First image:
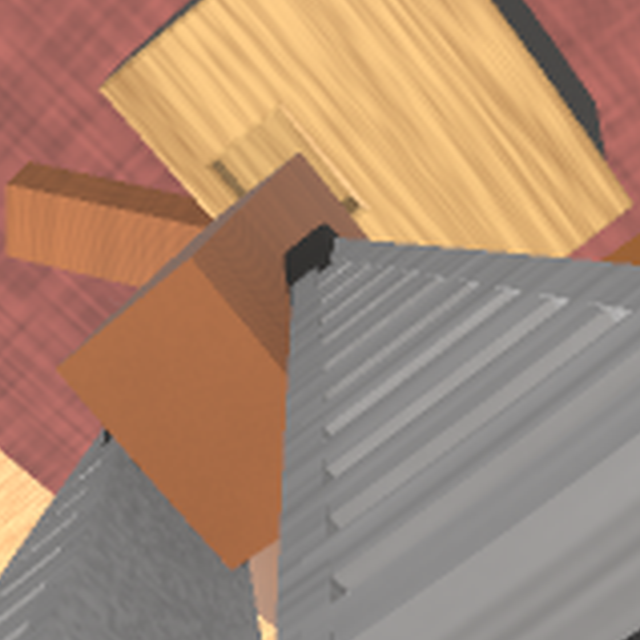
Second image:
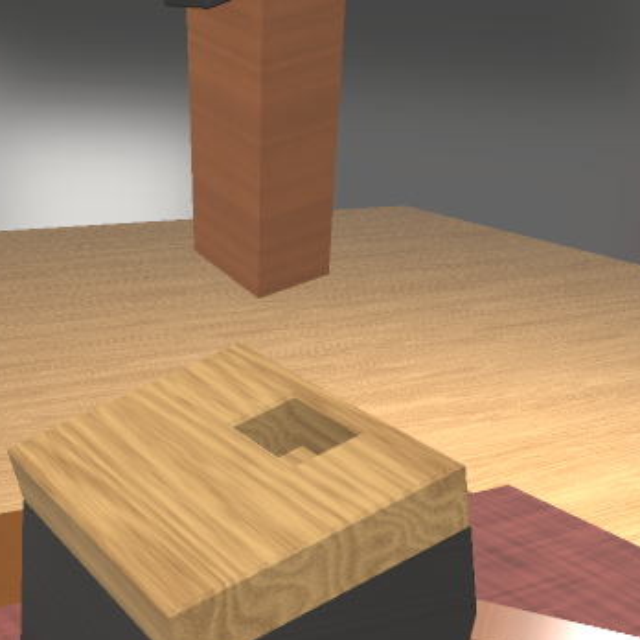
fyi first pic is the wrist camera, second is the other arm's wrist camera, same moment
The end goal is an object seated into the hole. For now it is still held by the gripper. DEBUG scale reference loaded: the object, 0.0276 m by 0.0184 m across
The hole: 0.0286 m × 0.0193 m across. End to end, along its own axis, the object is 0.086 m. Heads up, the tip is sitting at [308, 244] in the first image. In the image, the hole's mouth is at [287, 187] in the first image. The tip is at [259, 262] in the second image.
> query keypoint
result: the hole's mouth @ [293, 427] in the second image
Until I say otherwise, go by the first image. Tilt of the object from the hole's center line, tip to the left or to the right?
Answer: Right

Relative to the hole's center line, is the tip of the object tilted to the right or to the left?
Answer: Right

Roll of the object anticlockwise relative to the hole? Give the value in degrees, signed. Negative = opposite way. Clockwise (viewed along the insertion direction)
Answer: 0

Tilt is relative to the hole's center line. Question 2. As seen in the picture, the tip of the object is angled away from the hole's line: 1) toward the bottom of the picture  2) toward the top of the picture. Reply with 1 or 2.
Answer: 1

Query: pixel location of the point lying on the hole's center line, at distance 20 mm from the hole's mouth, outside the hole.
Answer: [292, 210]

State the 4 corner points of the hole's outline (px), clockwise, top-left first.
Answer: [210, 165], [280, 109], [362, 208], [293, 262]

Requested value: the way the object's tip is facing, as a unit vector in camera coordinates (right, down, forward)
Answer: [0.06, -0.31, 0.95]

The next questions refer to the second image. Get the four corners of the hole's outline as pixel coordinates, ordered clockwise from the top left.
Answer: [231, 423], [294, 393], [360, 431], [293, 464]

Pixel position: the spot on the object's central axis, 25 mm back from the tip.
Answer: [260, 154]

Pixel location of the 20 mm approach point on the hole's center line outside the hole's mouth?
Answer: [281, 355]

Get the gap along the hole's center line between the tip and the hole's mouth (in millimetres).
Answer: 44

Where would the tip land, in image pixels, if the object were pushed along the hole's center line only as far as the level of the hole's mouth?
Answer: [288, 427]

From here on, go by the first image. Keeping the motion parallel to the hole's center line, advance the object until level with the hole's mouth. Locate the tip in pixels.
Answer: [293, 187]

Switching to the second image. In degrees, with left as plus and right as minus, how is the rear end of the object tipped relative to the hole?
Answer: -10°

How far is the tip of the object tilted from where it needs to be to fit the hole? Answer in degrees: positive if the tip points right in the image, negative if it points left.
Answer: -10°
